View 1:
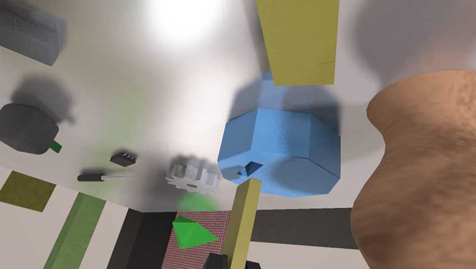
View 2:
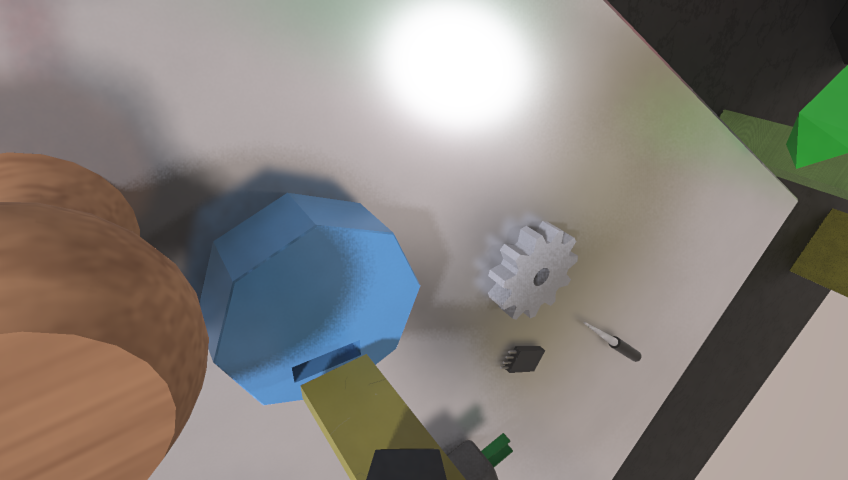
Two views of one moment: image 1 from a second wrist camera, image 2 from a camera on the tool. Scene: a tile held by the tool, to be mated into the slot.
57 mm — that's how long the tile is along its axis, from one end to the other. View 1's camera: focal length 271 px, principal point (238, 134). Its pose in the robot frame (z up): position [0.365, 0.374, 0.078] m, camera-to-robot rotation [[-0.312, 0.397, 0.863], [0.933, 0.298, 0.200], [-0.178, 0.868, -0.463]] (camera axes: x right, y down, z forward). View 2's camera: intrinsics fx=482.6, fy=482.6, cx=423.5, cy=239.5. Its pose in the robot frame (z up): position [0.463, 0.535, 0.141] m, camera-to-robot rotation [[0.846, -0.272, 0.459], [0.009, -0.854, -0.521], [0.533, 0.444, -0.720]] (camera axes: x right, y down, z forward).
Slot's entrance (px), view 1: (249, 169)
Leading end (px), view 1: (249, 183)
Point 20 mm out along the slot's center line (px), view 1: (243, 205)
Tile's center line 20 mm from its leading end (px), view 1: (240, 221)
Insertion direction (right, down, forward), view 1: [0.18, -0.87, 0.46]
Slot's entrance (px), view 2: (327, 361)
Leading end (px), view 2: (335, 375)
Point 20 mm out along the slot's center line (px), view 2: (353, 401)
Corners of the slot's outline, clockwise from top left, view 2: (291, 367), (359, 339), (360, 355), (294, 383)
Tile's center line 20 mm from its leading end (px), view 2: (365, 419)
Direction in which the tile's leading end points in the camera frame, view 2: [-0.57, -0.47, 0.67]
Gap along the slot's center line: 8.0 mm
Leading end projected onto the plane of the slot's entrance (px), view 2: (325, 359)
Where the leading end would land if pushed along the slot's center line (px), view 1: (251, 169)
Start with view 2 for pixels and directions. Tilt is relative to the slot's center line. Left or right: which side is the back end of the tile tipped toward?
Right
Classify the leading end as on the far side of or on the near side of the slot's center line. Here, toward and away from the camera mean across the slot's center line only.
Near side
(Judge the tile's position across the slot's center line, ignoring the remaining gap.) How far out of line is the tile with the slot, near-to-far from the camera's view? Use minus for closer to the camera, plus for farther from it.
-1.2 mm
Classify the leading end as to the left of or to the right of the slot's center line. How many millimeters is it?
0.4 mm left
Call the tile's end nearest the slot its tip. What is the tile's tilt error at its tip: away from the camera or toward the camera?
The tip is off by 3.1° toward the camera.
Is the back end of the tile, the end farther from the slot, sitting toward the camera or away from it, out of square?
Away from it
